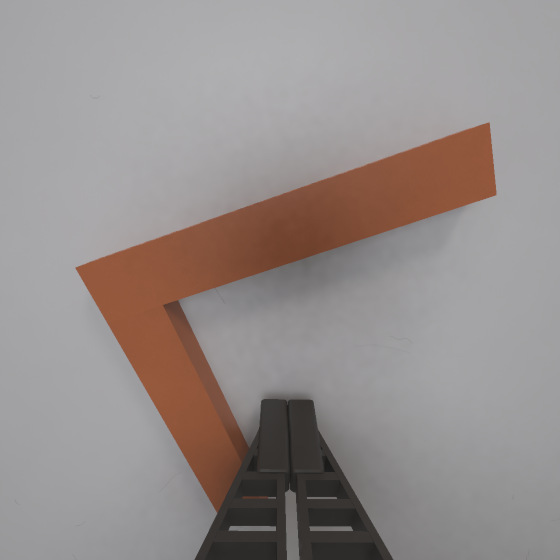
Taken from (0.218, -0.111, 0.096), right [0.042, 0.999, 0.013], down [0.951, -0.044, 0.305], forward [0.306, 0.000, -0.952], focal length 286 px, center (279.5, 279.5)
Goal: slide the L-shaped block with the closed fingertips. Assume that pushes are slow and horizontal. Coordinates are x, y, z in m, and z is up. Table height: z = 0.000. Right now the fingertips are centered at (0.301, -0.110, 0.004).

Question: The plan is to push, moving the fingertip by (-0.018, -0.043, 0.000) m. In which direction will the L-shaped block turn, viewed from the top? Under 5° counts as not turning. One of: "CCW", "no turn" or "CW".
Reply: CW
